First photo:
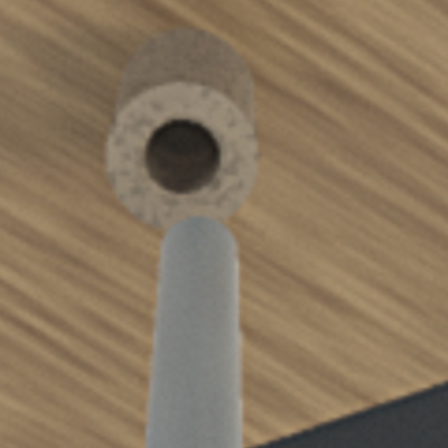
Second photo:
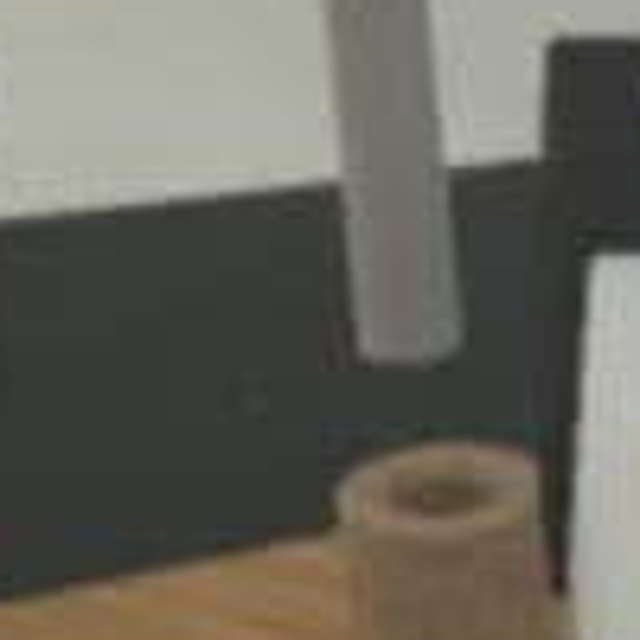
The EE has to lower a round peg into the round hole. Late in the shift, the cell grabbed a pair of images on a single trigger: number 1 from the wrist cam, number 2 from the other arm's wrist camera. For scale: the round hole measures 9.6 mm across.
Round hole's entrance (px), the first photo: (182, 159)
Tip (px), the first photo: (199, 253)
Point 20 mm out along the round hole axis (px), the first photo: (177, 212)
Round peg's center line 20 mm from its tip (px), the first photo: (197, 325)
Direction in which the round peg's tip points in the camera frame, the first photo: [0.00, -0.53, 0.85]
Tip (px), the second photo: (411, 345)
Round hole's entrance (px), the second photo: (441, 489)
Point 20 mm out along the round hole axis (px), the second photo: (420, 282)
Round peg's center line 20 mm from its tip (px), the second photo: (389, 134)
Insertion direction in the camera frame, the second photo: [0.11, 0.96, 0.26]
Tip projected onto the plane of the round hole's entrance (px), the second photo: (422, 452)
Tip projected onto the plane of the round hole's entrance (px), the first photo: (200, 223)

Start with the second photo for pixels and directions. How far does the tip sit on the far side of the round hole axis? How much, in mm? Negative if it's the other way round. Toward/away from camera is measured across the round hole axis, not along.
8

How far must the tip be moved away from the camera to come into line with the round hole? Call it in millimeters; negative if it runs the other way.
-8

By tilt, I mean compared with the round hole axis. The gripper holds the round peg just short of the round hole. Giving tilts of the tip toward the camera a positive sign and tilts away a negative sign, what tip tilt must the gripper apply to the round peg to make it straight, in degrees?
-3°

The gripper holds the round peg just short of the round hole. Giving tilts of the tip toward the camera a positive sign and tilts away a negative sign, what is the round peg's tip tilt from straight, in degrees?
+3°

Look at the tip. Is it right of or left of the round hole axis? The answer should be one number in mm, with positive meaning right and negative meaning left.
-1

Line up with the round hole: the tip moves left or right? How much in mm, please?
1 mm right

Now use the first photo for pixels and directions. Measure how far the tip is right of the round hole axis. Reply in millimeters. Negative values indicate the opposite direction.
3

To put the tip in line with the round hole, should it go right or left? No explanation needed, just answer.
Left

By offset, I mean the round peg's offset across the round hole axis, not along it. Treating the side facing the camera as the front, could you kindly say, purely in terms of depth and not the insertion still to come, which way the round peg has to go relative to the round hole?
Toward the front

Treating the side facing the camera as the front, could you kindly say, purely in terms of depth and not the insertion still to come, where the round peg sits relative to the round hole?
Behind it
